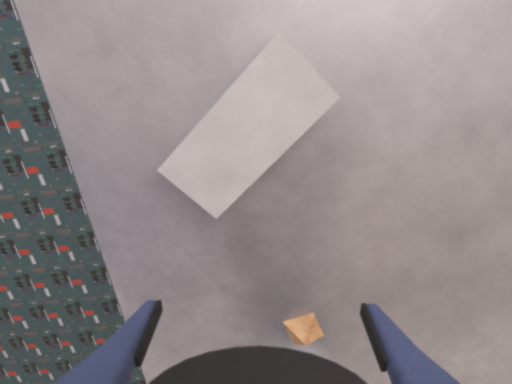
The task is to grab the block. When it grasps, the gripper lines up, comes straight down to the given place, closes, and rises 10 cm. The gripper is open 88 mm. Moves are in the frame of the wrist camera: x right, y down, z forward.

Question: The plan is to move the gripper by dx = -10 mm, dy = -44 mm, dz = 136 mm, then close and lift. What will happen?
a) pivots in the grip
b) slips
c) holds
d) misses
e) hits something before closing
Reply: b

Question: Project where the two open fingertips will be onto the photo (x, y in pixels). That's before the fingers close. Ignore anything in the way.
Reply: [195, 199] and [298, 200]
